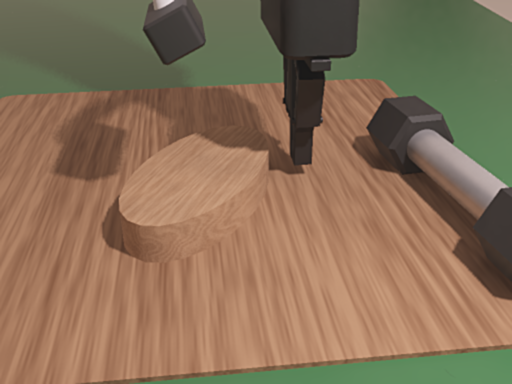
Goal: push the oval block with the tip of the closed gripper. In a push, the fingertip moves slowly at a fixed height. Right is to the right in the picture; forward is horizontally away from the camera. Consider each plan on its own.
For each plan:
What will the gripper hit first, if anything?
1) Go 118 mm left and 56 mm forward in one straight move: The oval block
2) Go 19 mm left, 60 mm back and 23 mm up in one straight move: Nothing
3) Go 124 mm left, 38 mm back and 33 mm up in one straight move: The oval block
